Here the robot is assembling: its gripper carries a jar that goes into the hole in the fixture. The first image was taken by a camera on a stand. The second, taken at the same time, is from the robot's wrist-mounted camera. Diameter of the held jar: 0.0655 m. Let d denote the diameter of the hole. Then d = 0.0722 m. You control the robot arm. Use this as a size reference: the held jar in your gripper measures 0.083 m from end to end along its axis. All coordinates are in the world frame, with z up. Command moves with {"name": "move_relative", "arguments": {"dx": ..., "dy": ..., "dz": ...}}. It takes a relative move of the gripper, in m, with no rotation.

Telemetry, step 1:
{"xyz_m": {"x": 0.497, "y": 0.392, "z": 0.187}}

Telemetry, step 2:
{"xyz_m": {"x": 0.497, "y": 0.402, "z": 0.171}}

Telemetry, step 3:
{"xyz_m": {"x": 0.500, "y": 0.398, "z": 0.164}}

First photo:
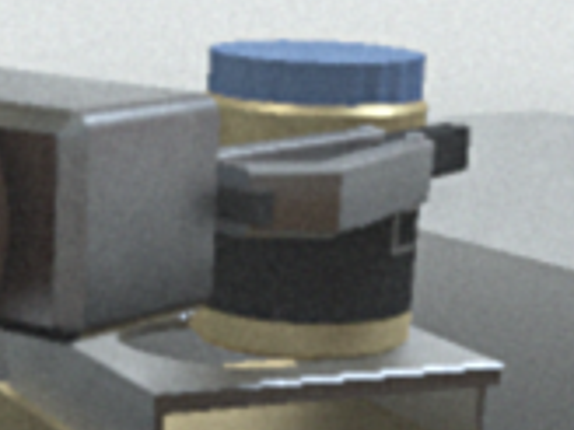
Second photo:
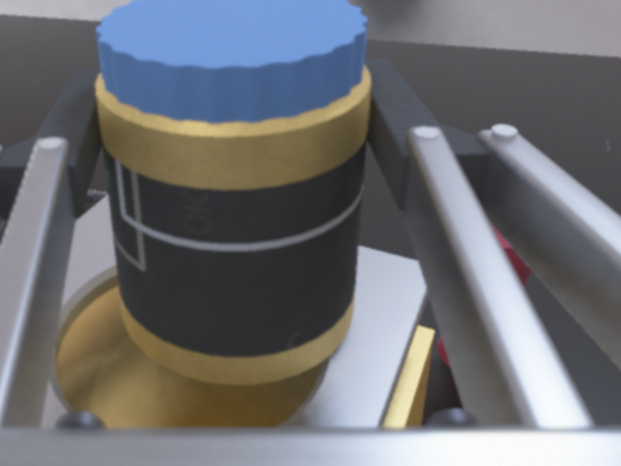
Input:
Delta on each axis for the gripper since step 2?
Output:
{"x": 0.003, "y": -0.004, "z": -0.007}
